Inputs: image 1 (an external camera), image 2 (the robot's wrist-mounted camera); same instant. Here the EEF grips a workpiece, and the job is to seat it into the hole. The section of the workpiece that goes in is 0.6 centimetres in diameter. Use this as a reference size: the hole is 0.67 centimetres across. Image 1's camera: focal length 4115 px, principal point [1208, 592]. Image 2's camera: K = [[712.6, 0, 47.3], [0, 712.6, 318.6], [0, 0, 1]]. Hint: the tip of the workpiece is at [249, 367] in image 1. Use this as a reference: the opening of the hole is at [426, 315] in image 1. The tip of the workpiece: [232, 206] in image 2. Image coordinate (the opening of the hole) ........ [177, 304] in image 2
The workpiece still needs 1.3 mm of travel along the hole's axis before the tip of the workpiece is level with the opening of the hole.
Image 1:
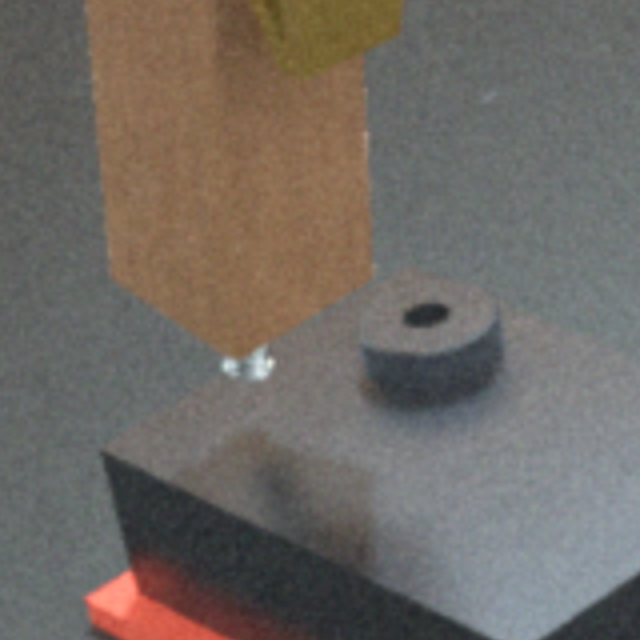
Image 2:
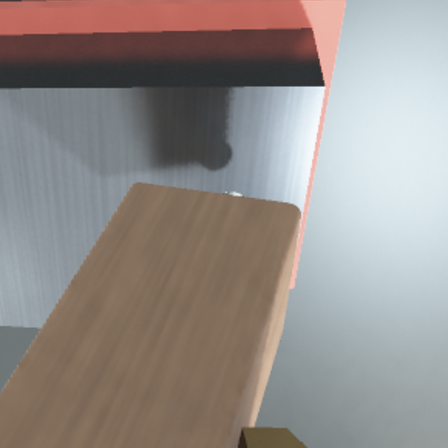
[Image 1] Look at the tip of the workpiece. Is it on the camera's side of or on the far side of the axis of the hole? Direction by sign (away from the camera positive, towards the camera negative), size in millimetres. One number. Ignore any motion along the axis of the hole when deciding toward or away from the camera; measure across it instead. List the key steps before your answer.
Image 1: tip at [249, 367], hole at [426, 315]
Image 2: tip at [232, 206], hole at [177, 304]
Let g be the gap along the axis, d the offset away from image 1's camera, and s the offset to the right in image 1
s ≈ -24.5 mm
In image 1 it looks -2.7 mm out along the axis: 0.86 g + 0.5 d + 0.01 s = -2.7
In image 2 it looks 7.9 mm across the axis (right is positive): 0.83 d - 0.56 s = 7.9
Solving: g = 1.2 mm, d = -7.0 mm
Answer: -7.0
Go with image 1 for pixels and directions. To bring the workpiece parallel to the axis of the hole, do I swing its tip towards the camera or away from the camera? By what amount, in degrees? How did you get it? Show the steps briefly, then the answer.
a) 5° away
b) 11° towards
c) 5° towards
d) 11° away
If it were straight, the workpiece would be seen about 59° from end-on
It's seen about 48° from end-on
Its tail end leans 59 - 48 = 11° towards the camera, so its tip points away from the camera
Answer: b
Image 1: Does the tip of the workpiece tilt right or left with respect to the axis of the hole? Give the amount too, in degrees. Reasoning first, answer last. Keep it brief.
Tip at [249, 367]
50 mm back along its center line: [228, 70]
If it were straight, that would be at [172, 35]
The difference has a component of 49.1 px right
At about 8.11 px/mm, that's 49.1 / 8.11 = 6.1 mm
Its tail end leans asin(6.1 / 50) = 7° that way, so its tip points left
Answer: 7° left
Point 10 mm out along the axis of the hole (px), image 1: [414, 252]
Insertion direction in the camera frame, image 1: [0.06, 0.81, 0.58]
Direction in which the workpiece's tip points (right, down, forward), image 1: [-0.11, 0.71, 0.70]
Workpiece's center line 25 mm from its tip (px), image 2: [192, 296]
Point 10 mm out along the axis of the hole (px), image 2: [174, 340]
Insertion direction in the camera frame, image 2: [0.18, -0.67, 0.72]
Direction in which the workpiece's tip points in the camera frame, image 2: [0.40, -0.63, 0.66]
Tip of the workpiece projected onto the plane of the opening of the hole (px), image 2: [232, 201]
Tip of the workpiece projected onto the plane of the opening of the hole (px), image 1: [251, 376]
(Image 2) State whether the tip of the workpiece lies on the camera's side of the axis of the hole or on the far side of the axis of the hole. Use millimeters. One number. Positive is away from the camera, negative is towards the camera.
-23.8
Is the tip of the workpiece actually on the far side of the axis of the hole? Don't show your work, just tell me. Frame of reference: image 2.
No
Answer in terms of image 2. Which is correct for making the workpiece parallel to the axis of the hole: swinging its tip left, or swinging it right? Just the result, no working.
Left
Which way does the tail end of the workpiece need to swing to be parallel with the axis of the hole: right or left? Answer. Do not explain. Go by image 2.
Right
